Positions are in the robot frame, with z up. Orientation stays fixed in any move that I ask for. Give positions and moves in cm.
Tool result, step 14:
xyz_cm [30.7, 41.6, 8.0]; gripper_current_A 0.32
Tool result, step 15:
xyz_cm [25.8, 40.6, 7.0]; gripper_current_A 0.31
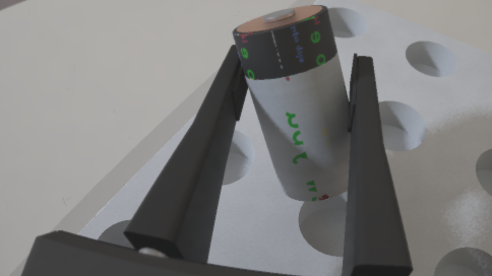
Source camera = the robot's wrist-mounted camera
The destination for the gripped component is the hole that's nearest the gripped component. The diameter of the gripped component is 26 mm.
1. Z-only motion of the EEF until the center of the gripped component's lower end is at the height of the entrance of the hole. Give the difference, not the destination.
[0.0, 0.0, -1.8]
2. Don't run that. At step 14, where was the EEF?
[30.7, 41.6, 8.0]
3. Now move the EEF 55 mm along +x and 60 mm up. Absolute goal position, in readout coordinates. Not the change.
[31.3, 40.6, 13.0]
